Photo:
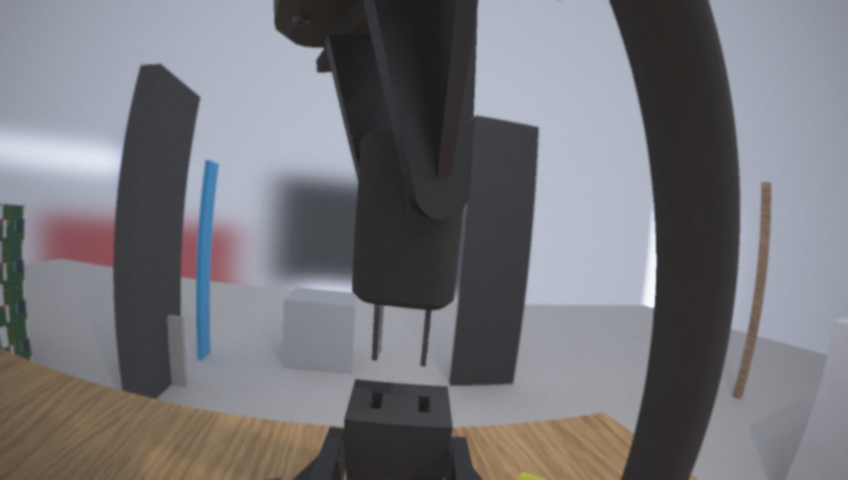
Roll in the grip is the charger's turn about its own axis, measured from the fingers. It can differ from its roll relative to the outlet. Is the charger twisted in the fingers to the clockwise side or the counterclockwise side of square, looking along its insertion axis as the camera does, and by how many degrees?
the clockwise side, 29 degrees
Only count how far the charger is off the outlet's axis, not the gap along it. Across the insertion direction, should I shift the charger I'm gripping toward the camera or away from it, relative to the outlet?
I should shift it toward the camera.
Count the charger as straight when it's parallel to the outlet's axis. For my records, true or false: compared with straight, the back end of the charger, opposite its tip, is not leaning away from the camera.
False
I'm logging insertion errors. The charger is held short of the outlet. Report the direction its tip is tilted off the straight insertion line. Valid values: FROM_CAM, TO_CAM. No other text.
TO_CAM
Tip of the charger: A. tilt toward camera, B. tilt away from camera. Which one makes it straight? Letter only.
B
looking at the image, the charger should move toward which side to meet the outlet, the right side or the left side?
the right side
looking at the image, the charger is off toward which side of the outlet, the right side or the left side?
the left side
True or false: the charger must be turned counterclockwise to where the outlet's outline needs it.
True
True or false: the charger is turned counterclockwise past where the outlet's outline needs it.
False
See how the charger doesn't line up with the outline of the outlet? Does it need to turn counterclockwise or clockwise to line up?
counterclockwise
